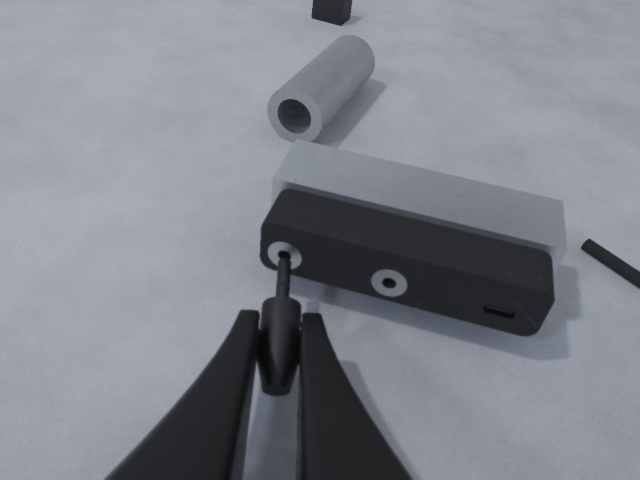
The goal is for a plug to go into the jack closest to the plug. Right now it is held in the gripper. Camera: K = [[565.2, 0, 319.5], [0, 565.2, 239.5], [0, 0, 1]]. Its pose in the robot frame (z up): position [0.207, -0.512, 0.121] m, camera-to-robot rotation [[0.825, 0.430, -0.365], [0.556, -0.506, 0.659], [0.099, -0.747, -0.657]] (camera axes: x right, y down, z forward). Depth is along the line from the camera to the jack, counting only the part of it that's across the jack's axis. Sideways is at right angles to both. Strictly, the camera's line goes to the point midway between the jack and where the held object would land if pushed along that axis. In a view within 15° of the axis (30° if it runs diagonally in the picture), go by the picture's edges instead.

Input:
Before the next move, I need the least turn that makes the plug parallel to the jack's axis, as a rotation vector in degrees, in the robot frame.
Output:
[-11, -4, -15]
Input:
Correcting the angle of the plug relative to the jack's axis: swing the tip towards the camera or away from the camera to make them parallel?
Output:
away
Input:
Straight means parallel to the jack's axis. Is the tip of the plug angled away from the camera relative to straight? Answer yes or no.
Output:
no
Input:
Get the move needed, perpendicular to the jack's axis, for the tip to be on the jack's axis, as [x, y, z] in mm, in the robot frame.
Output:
[-0.8, -0.3, -0.4]
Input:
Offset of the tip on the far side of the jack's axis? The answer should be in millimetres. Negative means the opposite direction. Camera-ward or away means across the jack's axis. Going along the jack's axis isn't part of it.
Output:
-1
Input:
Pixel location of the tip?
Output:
(284, 260)
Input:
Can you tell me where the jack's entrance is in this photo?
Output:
(284, 255)
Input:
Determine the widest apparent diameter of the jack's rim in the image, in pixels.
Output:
14 px
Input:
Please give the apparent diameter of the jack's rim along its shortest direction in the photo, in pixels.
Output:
10 px
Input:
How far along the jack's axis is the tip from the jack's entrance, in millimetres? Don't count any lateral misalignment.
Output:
2 mm
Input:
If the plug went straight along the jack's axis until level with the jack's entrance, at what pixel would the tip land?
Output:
(287, 255)
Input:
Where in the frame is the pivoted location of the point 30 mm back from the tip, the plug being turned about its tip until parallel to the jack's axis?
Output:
(243, 346)
